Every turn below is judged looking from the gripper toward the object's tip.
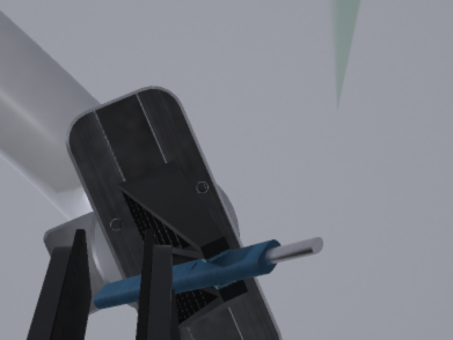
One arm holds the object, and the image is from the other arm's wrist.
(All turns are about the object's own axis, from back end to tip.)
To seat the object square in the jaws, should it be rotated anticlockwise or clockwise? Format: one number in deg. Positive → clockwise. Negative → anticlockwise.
-19
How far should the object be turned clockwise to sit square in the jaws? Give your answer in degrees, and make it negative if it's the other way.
-19
